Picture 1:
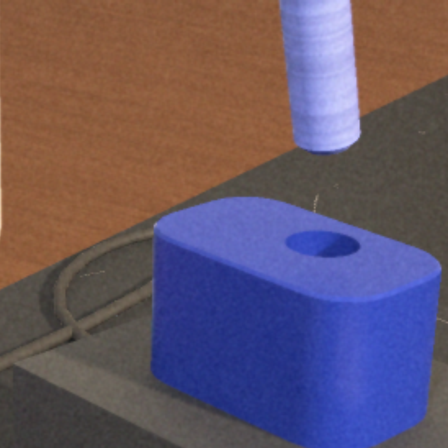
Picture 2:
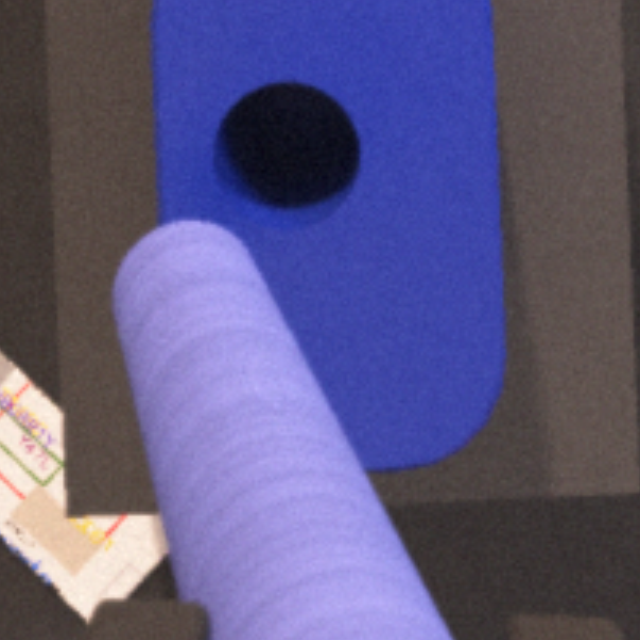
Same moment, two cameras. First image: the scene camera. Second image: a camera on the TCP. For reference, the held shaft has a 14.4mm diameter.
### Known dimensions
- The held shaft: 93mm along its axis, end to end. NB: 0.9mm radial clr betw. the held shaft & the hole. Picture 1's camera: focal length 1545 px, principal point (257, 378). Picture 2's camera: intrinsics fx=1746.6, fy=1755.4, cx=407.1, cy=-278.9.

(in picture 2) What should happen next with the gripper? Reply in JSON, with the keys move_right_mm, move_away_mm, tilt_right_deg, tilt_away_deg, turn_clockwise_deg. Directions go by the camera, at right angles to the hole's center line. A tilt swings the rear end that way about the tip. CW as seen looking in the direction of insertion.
{"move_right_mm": 6.1, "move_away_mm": -11.0, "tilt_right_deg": -12, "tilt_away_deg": 5, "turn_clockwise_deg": 0}
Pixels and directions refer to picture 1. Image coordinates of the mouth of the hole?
(322, 243)
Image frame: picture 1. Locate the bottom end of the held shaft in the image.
(327, 143)
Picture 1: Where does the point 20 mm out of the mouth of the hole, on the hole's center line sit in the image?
(329, 153)
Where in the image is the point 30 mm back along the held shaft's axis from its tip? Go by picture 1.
(315, 12)
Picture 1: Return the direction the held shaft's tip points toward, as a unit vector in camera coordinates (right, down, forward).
[0.11, 0.81, 0.57]
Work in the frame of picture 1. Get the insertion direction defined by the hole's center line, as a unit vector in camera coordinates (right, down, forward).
[-0.05, 0.90, 0.43]
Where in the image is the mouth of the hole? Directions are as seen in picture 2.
(286, 155)
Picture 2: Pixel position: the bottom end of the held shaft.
(184, 288)
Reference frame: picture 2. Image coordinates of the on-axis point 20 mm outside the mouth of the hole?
(274, 205)
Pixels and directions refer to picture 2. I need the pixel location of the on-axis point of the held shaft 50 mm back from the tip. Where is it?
(262, 499)
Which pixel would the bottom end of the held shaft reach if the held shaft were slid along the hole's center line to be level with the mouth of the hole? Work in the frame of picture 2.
(204, 234)
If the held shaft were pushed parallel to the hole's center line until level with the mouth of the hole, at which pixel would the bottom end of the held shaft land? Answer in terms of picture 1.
(322, 224)
